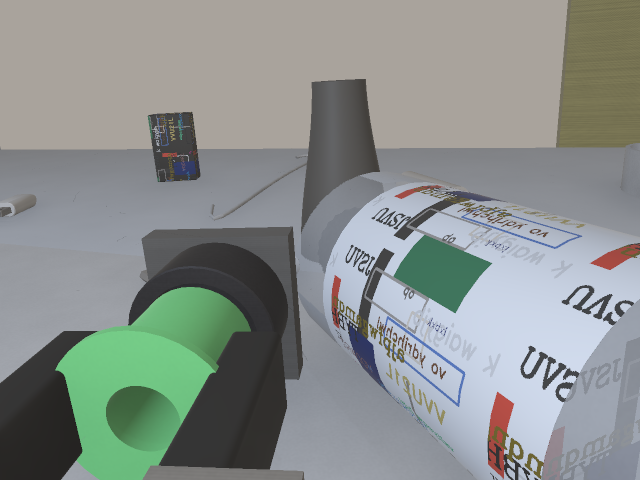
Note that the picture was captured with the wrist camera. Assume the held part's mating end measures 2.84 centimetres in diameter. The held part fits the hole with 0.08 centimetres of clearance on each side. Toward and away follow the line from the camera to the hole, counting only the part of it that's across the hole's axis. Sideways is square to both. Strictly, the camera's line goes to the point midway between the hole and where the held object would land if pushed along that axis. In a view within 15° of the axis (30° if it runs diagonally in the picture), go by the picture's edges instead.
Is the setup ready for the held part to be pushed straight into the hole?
Yes. It's lined up and straight, so push it straight in.
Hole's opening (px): (200, 337)
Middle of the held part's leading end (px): (197, 339)
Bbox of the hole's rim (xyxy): [144, 283, 258, 388]
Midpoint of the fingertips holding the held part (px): (173, 370)
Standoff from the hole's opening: 2.0 mm
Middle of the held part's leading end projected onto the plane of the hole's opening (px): (200, 335)
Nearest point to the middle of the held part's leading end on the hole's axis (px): (198, 341)
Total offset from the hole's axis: 0.7 mm
